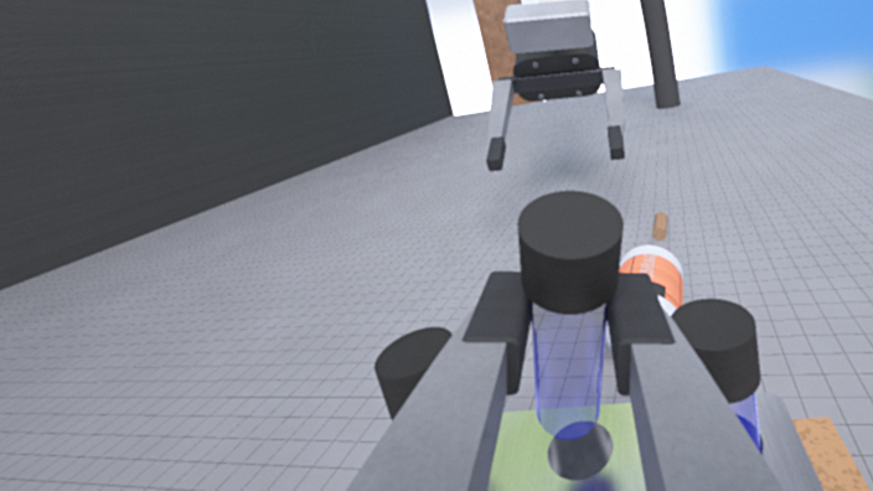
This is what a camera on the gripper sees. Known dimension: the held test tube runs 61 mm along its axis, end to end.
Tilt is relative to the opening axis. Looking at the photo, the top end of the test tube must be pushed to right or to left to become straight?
left

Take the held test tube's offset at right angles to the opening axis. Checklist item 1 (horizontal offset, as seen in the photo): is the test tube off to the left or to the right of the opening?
Left

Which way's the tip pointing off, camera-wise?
Away from the camera.

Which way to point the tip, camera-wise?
Toward the camera.
